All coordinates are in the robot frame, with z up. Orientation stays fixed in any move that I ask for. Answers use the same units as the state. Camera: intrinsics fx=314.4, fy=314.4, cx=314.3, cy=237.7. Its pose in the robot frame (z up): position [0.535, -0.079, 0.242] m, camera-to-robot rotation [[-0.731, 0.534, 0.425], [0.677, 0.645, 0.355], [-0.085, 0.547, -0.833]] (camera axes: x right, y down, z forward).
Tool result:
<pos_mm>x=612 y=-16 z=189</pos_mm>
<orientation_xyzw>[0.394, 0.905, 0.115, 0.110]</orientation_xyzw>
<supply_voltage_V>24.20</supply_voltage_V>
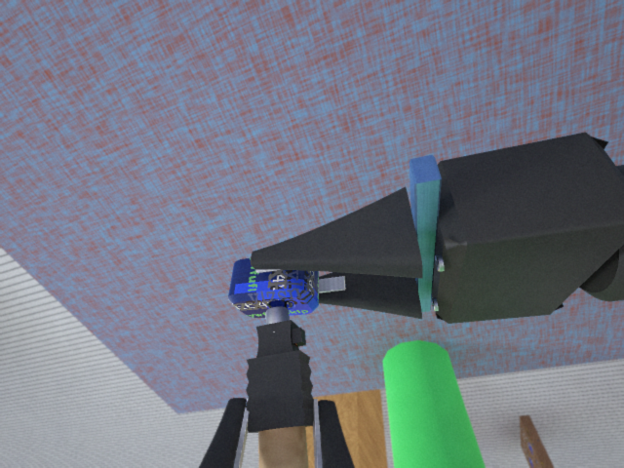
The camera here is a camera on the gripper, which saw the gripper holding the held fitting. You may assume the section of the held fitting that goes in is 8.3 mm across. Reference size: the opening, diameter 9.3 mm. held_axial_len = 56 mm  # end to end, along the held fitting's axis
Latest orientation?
[0.394, 0.905, 0.115, 0.110]
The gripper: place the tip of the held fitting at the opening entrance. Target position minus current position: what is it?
x=-2 y=0 z=-2
